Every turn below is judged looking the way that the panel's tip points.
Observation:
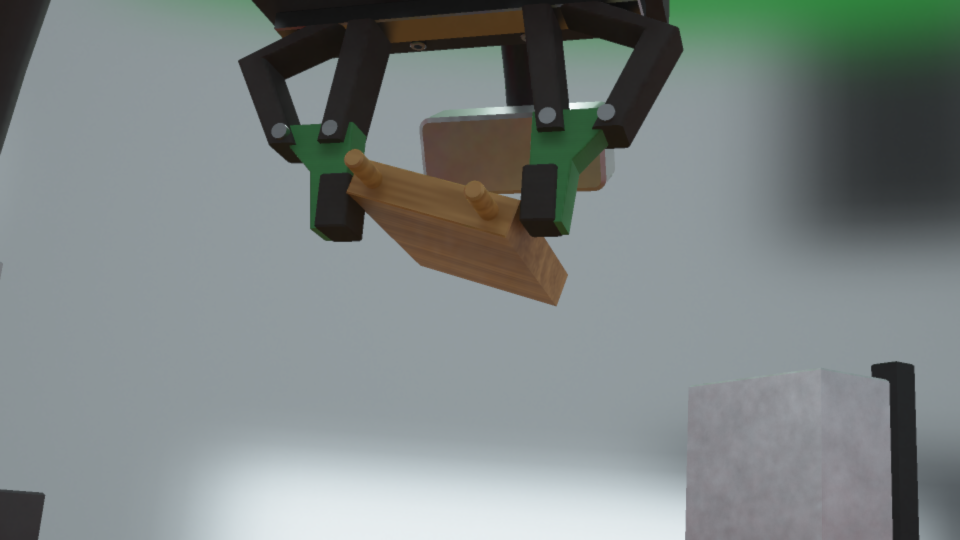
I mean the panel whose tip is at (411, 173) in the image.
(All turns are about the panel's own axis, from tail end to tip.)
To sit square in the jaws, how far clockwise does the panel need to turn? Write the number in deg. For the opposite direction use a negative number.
17

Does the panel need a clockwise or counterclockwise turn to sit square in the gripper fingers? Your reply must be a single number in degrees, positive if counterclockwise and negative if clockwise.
-17
